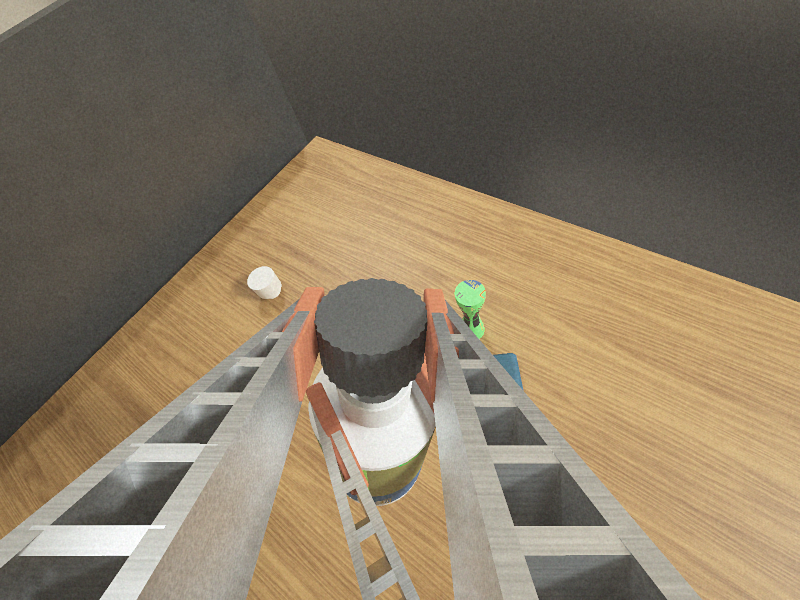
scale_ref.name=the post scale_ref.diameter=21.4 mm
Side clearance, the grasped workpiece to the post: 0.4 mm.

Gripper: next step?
Swing the grasped workpiece's tail end 14 degrees towards the camera, pivoting on its leading end. Then slide it straight on.
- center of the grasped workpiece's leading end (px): [372, 354]
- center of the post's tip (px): [373, 372]
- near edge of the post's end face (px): [375, 409]
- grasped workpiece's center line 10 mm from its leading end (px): [371, 325]
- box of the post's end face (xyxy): [336, 340, 411, 409]
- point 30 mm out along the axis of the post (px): [371, 311]
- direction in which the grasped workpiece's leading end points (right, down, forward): [-0.03, 0.76, 0.65]
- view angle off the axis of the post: 25 degrees
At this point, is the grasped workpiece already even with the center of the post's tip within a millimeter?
no
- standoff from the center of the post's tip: 10.5 mm
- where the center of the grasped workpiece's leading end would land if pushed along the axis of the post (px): [373, 372]
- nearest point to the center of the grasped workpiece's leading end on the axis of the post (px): [373, 354]
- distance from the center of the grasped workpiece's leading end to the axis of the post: 0.1 mm
